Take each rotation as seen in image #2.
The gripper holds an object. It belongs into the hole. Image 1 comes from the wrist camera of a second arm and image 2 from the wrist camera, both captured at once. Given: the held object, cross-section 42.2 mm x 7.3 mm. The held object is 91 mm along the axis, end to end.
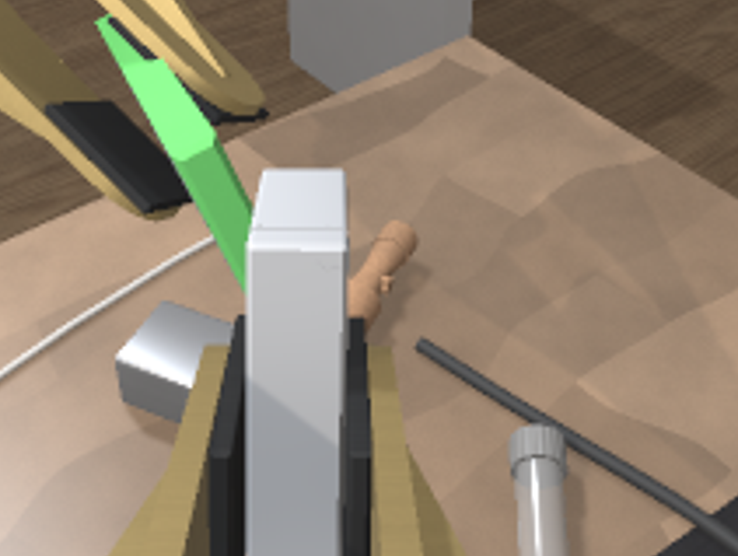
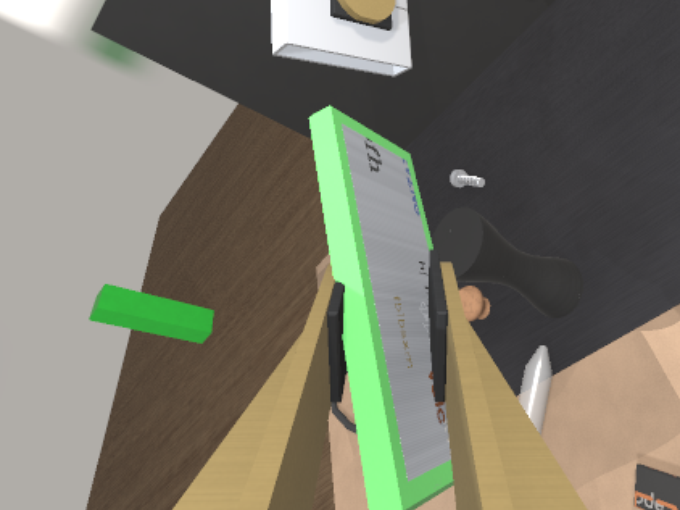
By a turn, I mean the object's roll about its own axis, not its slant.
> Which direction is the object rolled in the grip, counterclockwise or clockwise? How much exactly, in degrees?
counterclockwise, 31°
